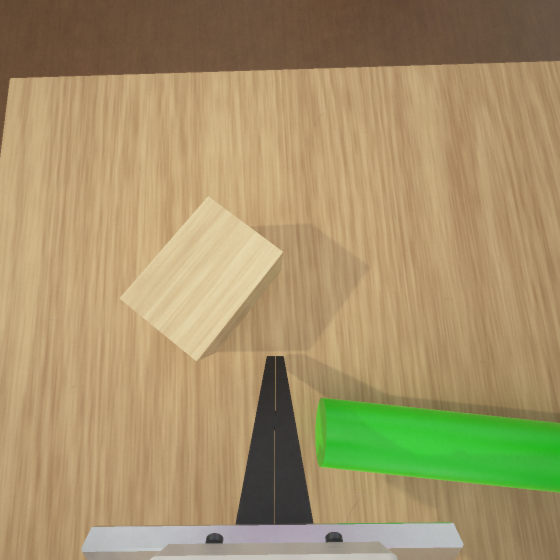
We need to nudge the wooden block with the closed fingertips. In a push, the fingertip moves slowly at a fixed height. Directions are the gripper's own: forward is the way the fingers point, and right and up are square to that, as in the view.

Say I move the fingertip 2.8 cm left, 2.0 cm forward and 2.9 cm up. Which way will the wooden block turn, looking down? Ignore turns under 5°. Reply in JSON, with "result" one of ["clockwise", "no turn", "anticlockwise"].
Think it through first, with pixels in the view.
The push goes from [275, 360] to [230, 300].
In the view, it goes mostly up.
The center of mass is at [213, 282]. Projected to the push's height, it's at [219, 286].
The push's line passes through the center of mass.
Pushing up, through the center of mass, slides it with almost no turn.
Answer: {"result": "no turn"}
